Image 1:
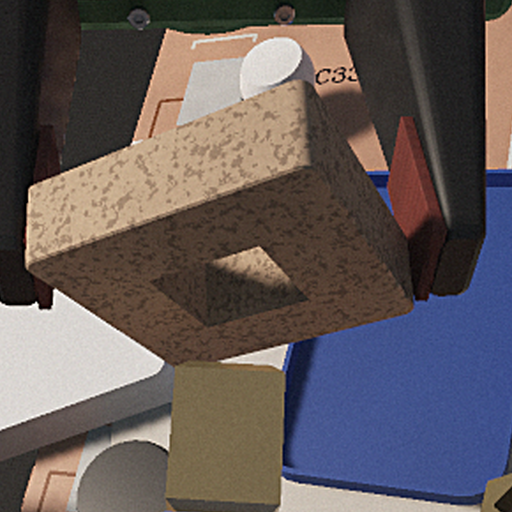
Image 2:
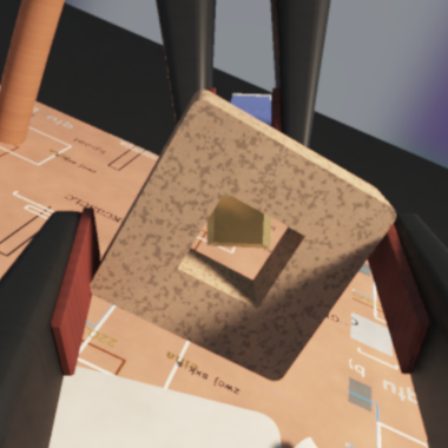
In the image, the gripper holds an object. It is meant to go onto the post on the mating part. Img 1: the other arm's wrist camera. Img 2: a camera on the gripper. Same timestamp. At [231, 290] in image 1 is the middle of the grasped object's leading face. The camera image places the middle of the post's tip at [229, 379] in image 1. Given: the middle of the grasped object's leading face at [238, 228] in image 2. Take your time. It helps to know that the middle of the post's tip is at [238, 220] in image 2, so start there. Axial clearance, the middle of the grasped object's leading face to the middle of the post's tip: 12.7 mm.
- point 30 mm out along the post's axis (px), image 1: [238, 203]
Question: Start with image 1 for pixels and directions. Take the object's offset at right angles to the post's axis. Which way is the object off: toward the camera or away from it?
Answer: Toward the camera, 3.4 mm.
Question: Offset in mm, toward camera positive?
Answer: 3.4 mm
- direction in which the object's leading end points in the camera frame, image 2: [-0.04, -0.30, 0.95]
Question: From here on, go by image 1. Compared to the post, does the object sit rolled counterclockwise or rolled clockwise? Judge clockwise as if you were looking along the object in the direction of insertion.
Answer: clockwise
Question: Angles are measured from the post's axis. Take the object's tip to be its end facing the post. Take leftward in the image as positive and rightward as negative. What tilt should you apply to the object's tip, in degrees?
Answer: 5°
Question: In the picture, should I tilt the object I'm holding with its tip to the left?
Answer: Yes
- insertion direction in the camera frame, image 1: [-0.06, 0.95, -0.30]
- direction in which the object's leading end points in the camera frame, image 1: [0.02, 0.96, -0.29]
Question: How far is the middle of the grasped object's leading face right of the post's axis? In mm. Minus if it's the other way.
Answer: -0.4
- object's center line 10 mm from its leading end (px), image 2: [240, 247]
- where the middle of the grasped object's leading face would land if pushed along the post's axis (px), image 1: [226, 369]
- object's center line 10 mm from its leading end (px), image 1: [228, 231]
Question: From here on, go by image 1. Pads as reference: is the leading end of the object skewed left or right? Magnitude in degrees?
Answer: 0°
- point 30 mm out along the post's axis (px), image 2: [231, 282]
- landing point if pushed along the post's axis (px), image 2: [241, 206]
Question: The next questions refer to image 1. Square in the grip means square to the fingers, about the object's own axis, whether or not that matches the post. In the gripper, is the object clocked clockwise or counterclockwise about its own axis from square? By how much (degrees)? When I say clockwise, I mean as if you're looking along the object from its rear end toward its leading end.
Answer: 29° clockwise
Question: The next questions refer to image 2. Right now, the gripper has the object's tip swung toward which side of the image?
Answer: Left
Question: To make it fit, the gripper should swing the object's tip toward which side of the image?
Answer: Right
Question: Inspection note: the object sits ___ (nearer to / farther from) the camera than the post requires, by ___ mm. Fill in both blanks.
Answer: Nearer to, 3.5 mm
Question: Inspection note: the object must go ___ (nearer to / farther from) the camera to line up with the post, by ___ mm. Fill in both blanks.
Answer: Farther from, 3.5 mm
